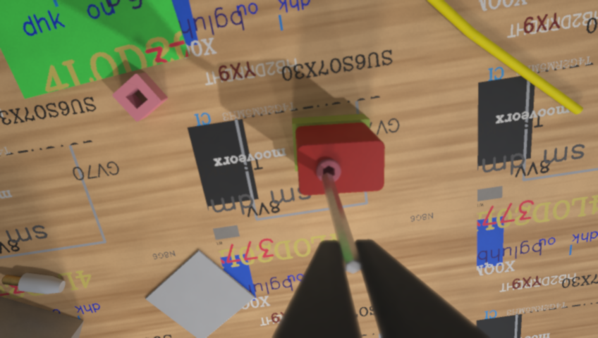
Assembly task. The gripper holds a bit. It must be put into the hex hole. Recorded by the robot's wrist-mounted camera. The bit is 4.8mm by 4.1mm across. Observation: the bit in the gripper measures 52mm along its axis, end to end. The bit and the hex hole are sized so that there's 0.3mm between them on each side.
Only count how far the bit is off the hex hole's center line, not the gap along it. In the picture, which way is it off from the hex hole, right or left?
left

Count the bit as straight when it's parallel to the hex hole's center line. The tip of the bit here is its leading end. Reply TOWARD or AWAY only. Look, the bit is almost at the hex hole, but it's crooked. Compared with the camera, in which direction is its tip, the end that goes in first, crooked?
TOWARD

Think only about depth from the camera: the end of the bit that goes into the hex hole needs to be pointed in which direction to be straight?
Away from the camera

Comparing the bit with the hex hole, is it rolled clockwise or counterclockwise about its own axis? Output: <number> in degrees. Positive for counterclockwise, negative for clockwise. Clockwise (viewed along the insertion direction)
-2

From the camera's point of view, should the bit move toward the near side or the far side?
Toward the near side.

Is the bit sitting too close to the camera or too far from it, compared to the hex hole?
Too far
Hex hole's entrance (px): [328, 171]
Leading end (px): [326, 177]
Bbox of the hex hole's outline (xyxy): [322, 165, 334, 177]
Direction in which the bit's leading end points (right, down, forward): [-0.07, -0.43, 0.90]
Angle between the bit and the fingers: 13°
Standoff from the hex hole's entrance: 3.2 mm
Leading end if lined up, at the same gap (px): [329, 174]
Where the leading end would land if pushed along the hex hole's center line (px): [326, 175]
